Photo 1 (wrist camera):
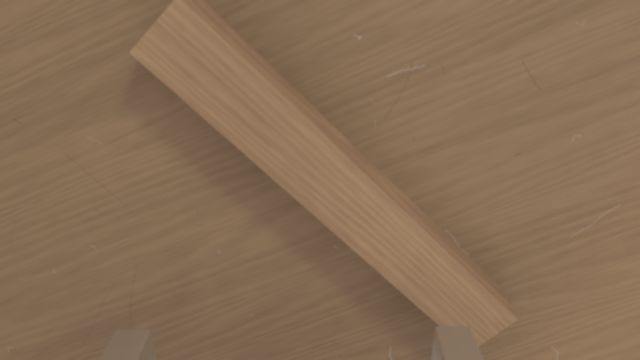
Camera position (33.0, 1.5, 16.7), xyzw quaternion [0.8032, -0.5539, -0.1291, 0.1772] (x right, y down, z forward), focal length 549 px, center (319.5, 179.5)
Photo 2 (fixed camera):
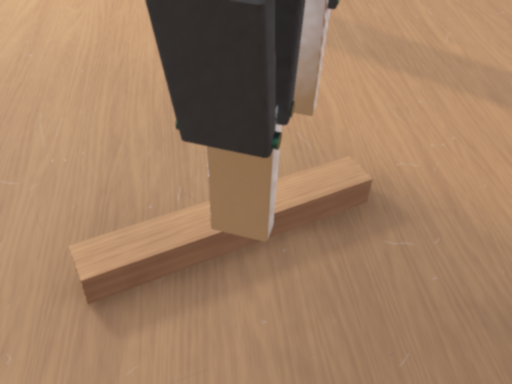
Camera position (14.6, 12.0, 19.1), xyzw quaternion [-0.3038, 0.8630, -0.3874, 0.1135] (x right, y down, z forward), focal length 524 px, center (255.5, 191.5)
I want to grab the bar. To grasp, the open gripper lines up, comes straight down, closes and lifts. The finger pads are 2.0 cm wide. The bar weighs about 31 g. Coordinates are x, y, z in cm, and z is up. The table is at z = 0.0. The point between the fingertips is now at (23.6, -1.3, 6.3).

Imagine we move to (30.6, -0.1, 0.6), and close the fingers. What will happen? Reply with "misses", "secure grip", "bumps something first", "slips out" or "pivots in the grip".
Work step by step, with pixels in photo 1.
Open fingertips: (230, 32) and (467, 27)
Their height above the table: 0.6 cm
Way in: a finger hits the bar at (226, 74).
Answer: bumps something first

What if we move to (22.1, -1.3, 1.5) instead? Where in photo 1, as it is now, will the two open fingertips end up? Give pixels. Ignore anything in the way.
(186, 286) and (387, 284)

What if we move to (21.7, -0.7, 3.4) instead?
(152, 330) and (373, 327)
